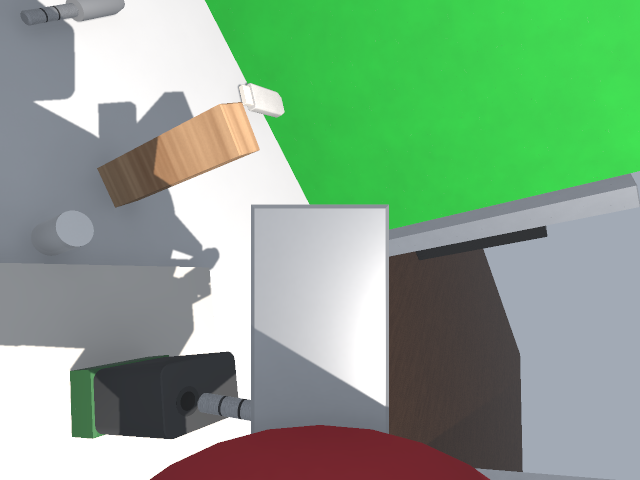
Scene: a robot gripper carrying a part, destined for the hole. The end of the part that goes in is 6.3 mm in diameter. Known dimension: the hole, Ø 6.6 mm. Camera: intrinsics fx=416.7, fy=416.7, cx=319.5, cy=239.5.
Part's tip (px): (201, 402)
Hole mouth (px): (187, 401)
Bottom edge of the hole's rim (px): (186, 410)
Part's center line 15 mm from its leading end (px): (238, 408)
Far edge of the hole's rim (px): (195, 401)
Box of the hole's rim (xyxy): [180, 391, 195, 410]
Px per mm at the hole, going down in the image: 3.0
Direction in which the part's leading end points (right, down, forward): [-0.93, 0.00, 0.36]
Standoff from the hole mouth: 0.81 cm
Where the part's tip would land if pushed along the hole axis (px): (186, 402)
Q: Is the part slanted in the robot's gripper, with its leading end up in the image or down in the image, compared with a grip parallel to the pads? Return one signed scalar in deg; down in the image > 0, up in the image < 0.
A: 0
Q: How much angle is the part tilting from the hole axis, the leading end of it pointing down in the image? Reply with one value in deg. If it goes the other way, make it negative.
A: -7
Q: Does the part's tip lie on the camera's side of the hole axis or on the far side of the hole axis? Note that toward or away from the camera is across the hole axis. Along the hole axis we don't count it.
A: Camera's side
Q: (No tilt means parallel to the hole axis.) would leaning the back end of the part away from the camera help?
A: no
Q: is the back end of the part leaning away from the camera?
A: yes
